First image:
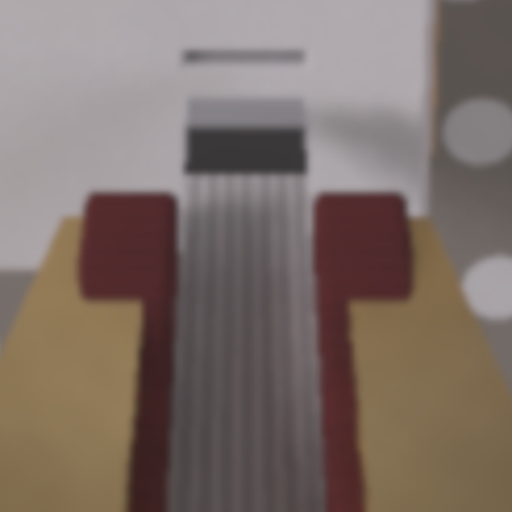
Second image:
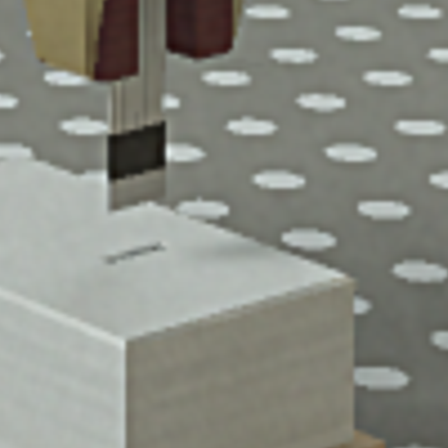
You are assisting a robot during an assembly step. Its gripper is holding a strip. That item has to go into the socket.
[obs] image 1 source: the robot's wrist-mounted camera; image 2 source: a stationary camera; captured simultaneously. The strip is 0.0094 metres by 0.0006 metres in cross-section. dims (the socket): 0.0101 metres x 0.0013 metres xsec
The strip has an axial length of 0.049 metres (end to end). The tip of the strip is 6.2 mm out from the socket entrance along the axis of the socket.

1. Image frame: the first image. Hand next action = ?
It's lined up and straight, so guide it straight in.
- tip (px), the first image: [245, 101]
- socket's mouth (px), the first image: [245, 58]
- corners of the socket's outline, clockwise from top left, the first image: [185, 52], [306, 52], [306, 65], [185, 65]
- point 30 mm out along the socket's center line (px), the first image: [246, 299]
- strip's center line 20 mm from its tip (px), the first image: [246, 263]
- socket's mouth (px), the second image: [135, 252]
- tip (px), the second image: [135, 204]
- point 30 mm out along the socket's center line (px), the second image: [136, 21]
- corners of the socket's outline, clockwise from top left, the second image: [102, 259], [161, 242], [168, 245], [109, 261]
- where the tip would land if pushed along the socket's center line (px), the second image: [135, 252]
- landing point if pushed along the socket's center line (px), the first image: [245, 58]
